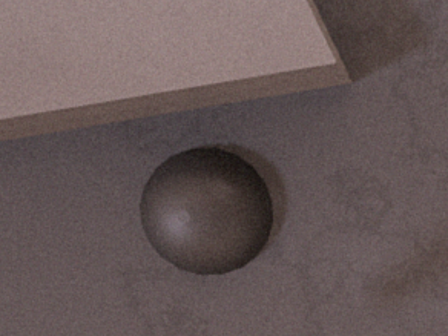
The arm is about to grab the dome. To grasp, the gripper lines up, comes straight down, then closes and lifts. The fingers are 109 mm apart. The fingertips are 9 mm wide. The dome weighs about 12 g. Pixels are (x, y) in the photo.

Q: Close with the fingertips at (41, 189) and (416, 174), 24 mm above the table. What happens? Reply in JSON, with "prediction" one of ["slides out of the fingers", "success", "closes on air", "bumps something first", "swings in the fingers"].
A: {"prediction": "closes on air"}
